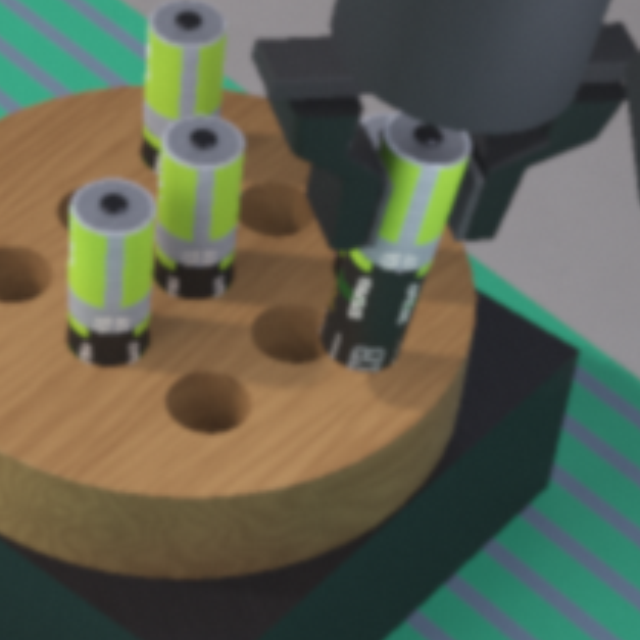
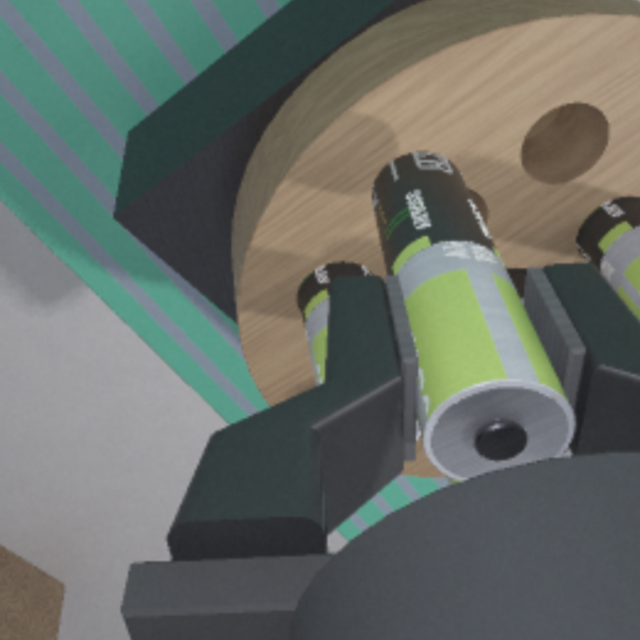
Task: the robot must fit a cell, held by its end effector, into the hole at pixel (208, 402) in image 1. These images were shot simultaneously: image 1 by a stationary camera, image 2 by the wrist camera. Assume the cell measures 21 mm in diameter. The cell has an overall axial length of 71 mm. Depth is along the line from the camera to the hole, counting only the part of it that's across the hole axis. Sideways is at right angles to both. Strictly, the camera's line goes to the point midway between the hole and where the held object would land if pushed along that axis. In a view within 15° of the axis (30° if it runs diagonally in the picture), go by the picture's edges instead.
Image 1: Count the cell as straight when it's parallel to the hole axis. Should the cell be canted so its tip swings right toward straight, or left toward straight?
Right
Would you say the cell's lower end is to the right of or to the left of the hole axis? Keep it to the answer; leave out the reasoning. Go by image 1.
Right
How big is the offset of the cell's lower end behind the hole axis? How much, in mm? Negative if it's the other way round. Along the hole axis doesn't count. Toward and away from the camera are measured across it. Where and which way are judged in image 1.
16.4
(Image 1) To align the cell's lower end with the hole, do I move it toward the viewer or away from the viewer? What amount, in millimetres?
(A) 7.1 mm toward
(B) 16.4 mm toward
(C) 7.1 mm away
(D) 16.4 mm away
B
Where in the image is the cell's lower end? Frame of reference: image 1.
[359, 343]
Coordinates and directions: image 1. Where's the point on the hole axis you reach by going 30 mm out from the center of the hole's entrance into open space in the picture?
[215, 317]
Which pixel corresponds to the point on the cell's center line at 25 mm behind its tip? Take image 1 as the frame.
[382, 273]
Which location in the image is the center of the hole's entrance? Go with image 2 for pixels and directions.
[565, 144]
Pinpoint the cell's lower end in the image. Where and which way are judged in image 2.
[417, 192]
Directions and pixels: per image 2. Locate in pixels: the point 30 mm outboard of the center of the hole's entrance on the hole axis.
[631, 210]
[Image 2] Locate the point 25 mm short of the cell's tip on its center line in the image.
[437, 254]
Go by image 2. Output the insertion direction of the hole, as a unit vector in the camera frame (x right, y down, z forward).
[-0.13, -0.53, 0.84]
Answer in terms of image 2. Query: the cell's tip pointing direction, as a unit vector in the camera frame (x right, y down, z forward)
[0.00, -0.51, 0.86]
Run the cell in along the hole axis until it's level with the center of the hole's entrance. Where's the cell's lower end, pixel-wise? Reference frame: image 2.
[404, 169]
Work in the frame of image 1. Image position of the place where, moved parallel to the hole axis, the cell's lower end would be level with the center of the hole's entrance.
[355, 373]
